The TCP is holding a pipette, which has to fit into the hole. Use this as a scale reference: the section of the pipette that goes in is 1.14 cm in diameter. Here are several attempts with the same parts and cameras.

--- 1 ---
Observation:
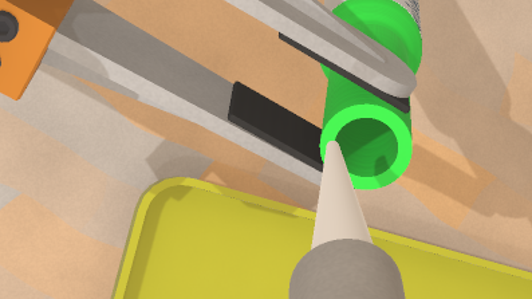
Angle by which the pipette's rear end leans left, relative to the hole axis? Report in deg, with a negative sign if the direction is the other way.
-4.4

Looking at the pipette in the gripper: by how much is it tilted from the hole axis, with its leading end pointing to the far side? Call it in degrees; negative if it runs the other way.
0.5

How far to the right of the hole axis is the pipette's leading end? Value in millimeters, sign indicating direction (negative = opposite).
-6.4

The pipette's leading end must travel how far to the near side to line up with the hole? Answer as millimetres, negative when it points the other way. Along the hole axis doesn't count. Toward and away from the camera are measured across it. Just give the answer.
-7.5

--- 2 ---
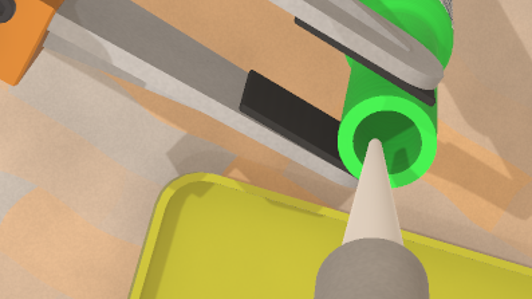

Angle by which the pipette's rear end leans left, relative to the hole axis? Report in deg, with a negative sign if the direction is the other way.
-2.3

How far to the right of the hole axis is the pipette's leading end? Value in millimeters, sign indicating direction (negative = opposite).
-2.2

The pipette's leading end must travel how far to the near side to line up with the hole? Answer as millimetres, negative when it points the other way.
-0.6

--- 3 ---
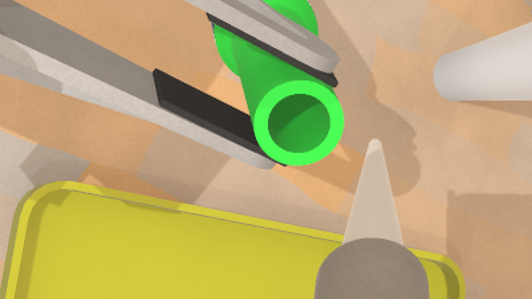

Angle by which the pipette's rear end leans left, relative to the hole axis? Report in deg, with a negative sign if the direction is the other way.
10.6

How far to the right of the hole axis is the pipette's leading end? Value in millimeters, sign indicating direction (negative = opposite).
11.9

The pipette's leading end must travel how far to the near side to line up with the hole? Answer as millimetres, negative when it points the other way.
-1.7
